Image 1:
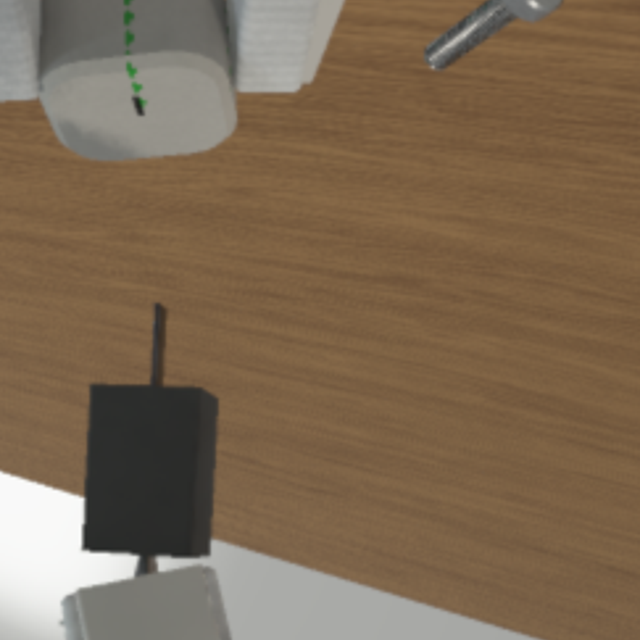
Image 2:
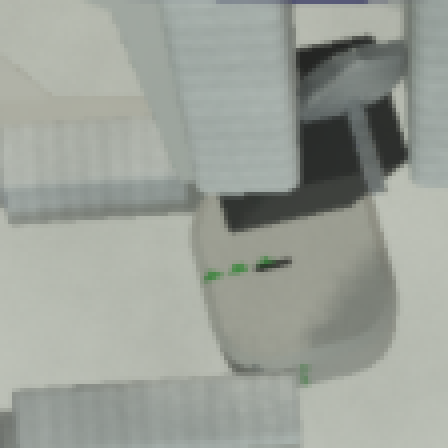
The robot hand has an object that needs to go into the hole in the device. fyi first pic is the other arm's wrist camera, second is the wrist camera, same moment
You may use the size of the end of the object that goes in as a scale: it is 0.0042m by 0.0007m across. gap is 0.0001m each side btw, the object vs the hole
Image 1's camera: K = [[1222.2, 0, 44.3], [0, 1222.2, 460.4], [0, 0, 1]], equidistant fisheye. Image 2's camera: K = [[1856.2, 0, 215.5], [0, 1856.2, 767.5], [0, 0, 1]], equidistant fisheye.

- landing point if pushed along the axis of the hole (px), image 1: (157, 105)
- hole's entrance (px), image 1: (138, 106)
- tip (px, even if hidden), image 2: (255, 182)
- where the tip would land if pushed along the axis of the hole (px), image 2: (269, 246)

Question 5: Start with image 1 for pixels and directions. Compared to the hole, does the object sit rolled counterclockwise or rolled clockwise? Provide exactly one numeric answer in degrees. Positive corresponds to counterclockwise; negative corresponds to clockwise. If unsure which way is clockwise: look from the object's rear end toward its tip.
2.0

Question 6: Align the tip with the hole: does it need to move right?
no

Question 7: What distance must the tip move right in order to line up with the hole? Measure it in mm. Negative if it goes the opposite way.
-2.2

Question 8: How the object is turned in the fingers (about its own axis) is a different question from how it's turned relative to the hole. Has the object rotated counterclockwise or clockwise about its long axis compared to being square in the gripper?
counterclockwise
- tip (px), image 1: (160, 306)

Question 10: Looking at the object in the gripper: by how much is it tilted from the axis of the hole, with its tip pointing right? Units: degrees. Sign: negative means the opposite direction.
3.2
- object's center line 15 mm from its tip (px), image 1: (153, 444)
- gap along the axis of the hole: 26.4 mm
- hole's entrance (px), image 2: (273, 265)
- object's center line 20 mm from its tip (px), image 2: (303, 131)

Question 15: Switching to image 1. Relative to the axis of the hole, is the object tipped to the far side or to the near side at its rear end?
far side

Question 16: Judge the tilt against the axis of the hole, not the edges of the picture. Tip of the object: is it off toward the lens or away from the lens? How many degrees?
Toward the lens, 15.6°
